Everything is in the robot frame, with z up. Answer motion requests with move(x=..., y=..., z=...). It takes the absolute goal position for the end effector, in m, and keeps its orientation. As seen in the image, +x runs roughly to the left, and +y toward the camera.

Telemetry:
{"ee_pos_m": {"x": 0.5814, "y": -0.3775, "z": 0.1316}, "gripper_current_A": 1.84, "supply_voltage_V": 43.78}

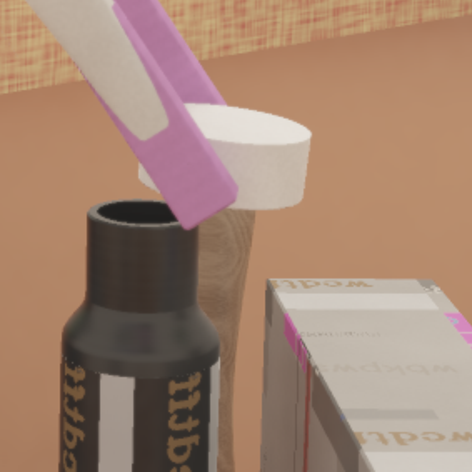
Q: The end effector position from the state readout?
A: {"x": 0.5814, "y": -0.3775, "z": 0.1316}
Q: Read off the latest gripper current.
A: 1.84 A
